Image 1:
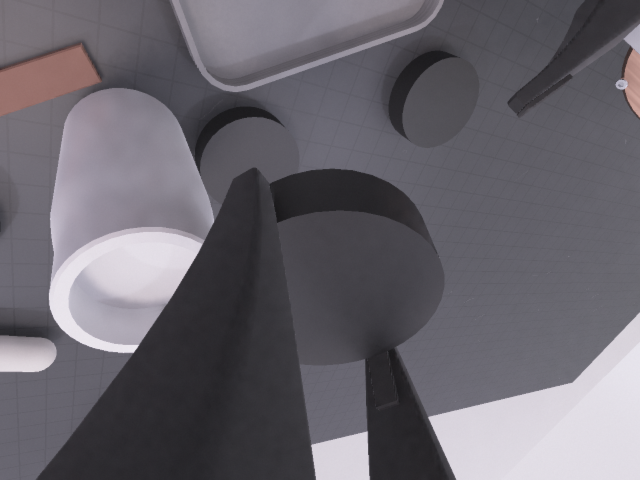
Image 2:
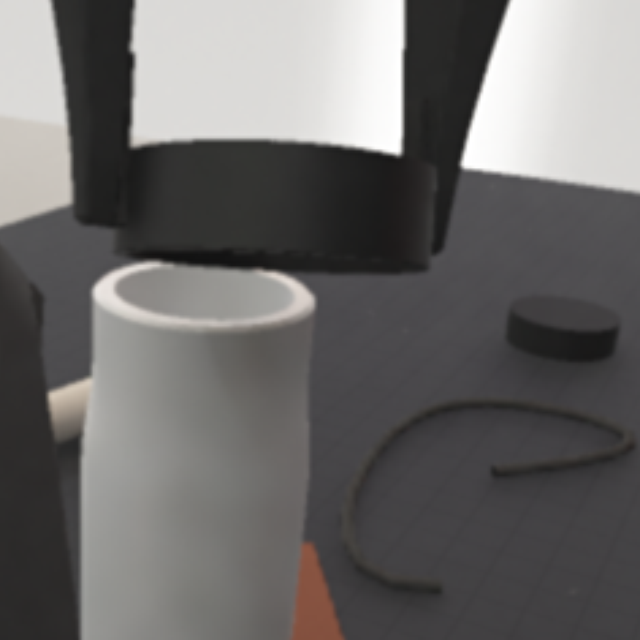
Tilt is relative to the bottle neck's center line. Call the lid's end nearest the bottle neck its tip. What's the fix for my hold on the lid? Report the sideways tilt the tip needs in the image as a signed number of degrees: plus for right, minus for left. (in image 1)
-19°
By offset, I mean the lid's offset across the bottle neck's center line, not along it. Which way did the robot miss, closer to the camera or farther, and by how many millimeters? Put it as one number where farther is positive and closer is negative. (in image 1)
-10.2 mm
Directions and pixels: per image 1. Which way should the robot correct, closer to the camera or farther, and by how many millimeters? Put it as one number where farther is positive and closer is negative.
+10.2 mm
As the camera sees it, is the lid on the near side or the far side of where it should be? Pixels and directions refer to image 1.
the near side
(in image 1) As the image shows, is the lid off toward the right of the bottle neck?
Yes
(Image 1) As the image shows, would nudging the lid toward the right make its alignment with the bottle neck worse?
Yes
